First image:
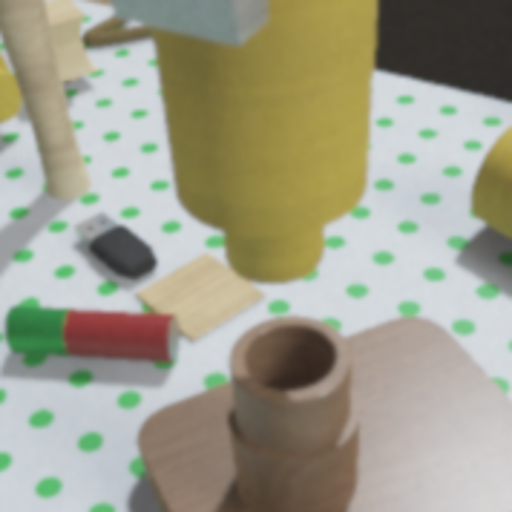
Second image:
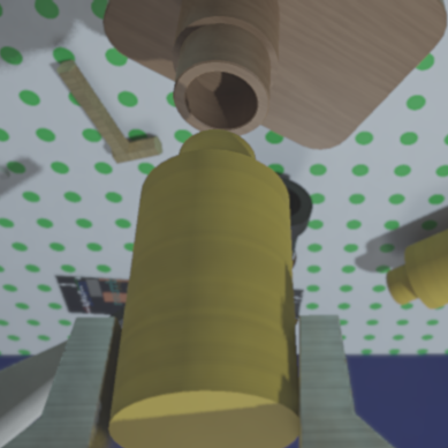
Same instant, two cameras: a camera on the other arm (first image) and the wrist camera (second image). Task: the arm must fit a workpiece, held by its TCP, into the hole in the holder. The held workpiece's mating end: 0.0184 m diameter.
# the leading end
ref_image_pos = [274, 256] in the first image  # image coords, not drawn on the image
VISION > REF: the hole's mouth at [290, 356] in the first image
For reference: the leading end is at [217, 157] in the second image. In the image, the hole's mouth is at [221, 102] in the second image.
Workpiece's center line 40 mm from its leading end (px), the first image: [263, 26]
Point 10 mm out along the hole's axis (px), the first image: [287, 319]
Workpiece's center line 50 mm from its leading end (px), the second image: [210, 339]
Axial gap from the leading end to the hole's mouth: 0.023 m
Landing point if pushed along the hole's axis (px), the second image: [224, 94]
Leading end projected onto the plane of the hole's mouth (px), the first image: [281, 348]
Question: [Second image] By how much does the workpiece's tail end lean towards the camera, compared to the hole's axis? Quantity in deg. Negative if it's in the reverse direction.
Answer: 1
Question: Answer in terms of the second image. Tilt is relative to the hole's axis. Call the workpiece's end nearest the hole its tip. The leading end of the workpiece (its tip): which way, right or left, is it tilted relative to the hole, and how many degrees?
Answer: Left, 3°
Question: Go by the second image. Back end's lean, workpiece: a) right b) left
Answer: a
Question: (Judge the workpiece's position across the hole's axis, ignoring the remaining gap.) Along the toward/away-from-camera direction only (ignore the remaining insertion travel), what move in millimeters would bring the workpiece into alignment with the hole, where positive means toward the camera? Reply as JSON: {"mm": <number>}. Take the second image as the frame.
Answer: {"mm": -3}
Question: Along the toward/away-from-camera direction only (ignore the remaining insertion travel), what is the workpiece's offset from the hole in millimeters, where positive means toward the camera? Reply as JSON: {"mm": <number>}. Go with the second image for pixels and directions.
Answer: {"mm": 3}
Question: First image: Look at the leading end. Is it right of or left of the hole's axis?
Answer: Left
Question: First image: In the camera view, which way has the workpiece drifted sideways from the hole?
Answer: To the left
